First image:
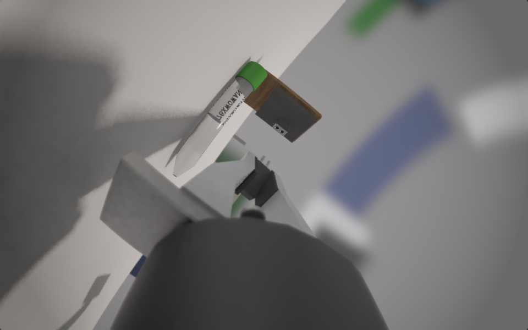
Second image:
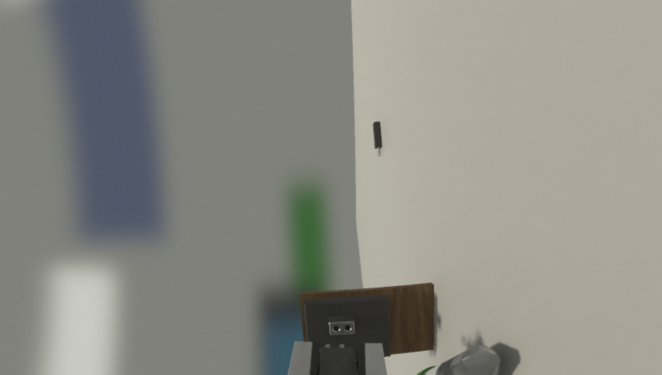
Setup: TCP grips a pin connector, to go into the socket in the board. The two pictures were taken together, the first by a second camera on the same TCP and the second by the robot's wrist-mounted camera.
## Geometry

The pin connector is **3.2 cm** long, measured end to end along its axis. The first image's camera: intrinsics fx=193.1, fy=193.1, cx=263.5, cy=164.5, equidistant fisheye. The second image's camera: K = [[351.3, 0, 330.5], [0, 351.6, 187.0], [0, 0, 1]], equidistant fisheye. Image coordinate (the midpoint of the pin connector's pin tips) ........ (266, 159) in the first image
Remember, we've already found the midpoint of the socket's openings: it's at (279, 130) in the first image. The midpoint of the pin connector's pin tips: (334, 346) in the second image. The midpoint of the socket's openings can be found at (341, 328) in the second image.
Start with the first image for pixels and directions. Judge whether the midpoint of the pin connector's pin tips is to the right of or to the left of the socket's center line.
right
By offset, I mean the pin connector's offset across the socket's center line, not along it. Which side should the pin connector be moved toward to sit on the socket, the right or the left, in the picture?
left
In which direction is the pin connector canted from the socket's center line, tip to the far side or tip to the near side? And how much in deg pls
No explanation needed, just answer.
far side, 1°
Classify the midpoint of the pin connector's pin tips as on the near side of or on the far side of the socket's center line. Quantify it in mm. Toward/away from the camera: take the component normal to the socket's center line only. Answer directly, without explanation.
far side, 4.2 mm
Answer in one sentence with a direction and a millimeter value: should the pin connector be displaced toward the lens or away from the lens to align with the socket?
It should be displaced 4.2 mm toward the lens.
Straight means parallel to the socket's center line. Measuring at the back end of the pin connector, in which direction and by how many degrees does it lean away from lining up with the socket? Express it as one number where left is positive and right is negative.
+3°
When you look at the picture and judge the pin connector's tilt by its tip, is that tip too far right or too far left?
The tip is too far right.
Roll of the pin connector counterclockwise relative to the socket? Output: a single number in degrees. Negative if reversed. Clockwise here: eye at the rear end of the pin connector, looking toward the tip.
-5
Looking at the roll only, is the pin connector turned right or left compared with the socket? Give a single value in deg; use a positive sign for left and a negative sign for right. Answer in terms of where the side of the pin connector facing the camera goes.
-5
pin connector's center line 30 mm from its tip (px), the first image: (246, 191)
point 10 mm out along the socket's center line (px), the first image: (275, 137)
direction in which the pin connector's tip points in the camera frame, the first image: [0.40, -0.66, 0.64]
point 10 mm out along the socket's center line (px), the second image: (342, 336)
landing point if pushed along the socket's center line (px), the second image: (335, 321)
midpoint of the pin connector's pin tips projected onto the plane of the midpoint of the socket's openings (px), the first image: (279, 134)
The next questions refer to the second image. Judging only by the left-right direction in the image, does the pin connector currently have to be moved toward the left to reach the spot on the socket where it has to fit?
No
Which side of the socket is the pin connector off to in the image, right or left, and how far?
Left, 2.9 mm
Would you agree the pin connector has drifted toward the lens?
Yes
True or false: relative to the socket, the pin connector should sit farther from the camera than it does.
True
